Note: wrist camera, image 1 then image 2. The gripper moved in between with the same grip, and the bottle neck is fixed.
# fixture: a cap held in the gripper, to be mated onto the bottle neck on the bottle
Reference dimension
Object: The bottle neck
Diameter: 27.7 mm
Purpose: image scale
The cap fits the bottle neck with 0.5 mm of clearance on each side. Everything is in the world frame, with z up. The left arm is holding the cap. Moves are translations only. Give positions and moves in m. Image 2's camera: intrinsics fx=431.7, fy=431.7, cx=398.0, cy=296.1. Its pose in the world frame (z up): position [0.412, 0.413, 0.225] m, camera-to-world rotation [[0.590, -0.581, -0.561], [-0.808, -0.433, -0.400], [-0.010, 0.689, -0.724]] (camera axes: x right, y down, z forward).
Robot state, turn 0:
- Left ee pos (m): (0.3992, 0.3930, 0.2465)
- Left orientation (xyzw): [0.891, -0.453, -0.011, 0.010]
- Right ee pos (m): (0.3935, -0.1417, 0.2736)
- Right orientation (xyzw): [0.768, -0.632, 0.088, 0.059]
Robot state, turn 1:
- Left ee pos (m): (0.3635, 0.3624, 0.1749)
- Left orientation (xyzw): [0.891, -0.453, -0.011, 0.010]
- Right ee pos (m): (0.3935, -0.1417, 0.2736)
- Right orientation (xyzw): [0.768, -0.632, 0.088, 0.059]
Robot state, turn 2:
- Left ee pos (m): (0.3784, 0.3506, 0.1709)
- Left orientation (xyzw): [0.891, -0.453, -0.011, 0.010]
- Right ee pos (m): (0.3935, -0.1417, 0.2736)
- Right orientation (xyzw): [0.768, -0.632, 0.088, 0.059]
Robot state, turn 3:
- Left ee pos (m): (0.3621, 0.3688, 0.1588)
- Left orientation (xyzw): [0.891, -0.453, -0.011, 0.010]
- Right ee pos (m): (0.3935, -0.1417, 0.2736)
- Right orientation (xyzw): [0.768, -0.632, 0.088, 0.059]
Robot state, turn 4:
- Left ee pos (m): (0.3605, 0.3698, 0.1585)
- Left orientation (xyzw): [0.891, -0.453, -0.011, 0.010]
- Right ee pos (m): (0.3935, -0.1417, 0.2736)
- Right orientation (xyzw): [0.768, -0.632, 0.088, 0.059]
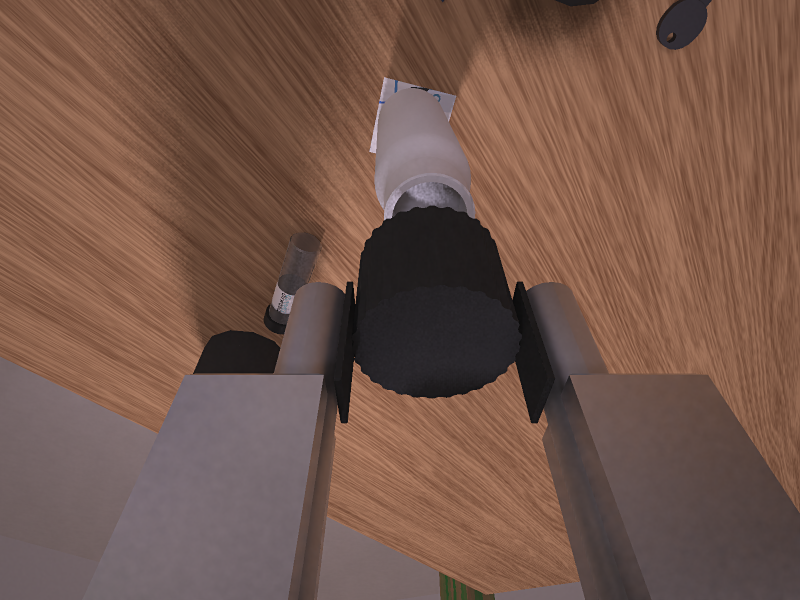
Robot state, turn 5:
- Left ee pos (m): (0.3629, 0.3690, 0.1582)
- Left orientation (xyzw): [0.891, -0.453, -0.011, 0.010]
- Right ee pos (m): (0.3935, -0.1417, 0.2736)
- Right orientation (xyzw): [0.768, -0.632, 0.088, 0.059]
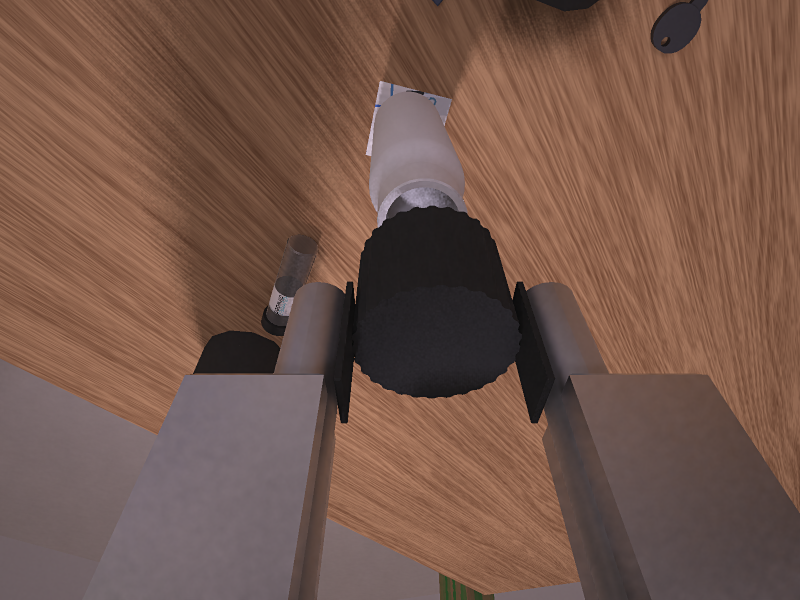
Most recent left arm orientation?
[0.891, -0.453, -0.011, 0.010]
